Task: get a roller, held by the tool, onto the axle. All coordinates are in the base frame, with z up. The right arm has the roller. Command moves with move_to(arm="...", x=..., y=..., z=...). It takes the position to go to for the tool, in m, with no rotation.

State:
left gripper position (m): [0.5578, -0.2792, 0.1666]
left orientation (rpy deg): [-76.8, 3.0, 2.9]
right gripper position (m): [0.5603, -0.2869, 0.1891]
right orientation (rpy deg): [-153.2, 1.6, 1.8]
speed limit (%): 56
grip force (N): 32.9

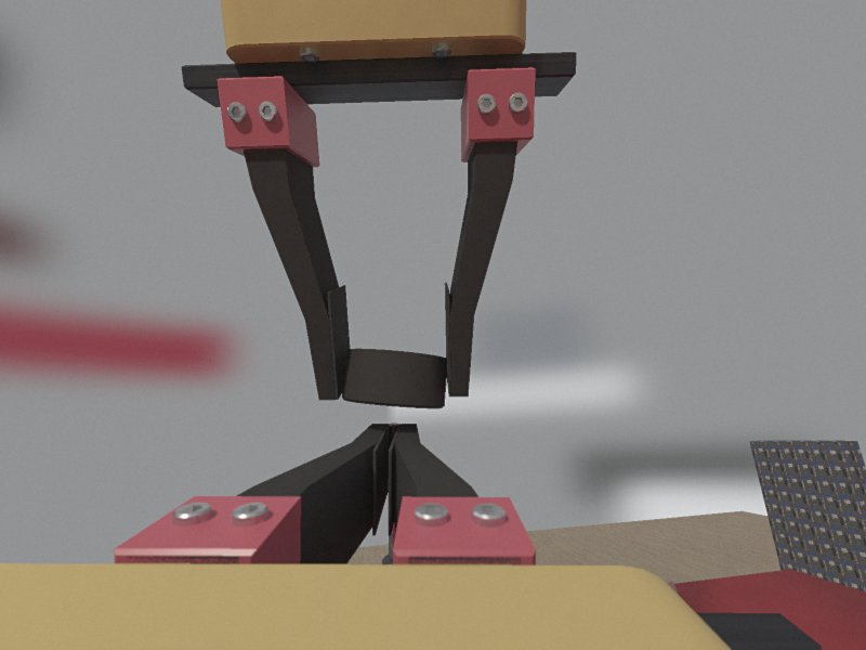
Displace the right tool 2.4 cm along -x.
move_to(arm="right", x=0.5363, y=-0.2869, z=0.1891)
